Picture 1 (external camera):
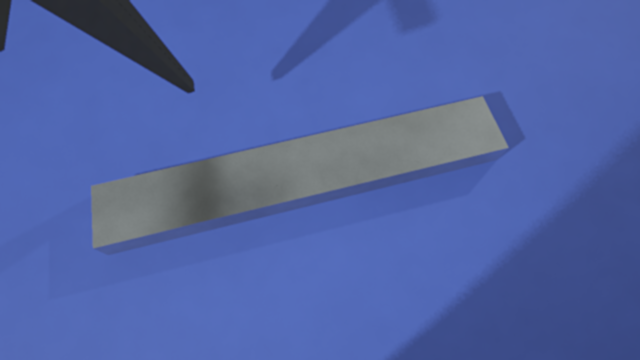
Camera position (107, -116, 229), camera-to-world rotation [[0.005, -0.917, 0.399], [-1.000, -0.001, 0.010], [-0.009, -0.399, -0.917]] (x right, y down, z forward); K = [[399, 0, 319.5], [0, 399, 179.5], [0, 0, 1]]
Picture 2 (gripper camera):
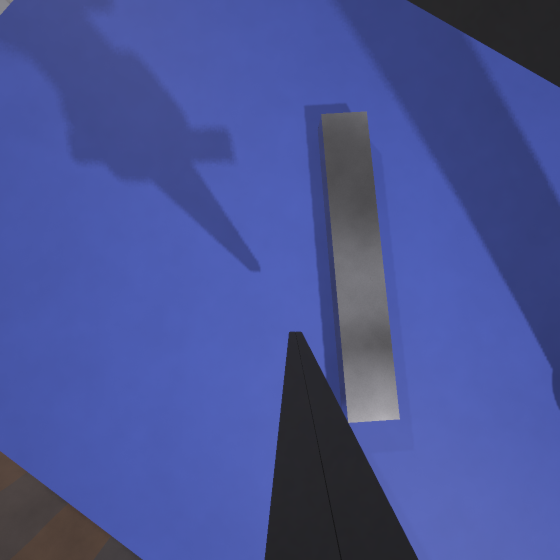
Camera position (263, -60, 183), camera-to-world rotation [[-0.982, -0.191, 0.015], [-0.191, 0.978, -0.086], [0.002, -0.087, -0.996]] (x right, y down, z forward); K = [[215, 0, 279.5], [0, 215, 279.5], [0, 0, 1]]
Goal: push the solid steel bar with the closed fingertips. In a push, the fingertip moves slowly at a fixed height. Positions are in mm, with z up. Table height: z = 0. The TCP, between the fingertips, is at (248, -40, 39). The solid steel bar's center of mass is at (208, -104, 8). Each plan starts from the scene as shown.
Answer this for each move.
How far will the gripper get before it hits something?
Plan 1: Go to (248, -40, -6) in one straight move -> About 39 mm
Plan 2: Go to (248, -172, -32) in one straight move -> About 82 mm
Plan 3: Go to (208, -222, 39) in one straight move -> All the way
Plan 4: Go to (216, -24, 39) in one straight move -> All the way
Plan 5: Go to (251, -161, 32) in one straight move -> All the way
